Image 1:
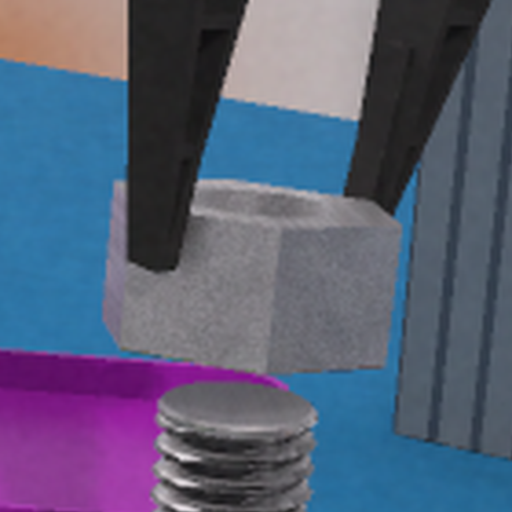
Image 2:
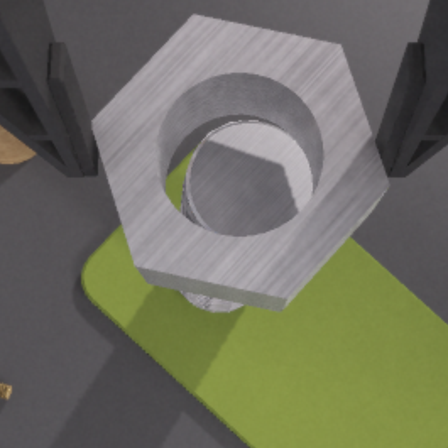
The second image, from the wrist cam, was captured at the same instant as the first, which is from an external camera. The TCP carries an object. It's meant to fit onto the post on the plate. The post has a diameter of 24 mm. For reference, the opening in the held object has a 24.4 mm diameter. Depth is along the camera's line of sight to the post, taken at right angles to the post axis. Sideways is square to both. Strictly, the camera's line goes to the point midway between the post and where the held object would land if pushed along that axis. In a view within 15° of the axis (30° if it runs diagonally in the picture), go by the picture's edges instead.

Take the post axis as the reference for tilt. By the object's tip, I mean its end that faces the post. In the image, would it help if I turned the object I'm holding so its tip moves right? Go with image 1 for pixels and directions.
Yes

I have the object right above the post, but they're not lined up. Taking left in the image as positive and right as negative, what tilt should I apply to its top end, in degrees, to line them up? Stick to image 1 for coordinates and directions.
2°

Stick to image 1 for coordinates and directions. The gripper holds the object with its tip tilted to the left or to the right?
The tip is tilted to the left.

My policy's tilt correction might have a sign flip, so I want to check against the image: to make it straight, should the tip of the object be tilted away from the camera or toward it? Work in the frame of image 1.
The tip should be tilted away from the camera.

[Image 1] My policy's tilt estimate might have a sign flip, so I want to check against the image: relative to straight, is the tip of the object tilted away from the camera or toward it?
The tip is tilted toward the camera.

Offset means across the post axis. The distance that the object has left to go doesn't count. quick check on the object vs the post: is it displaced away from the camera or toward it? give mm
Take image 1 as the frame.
away from the camera, 3.9 mm

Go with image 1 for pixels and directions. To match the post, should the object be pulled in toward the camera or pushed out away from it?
Pulled in
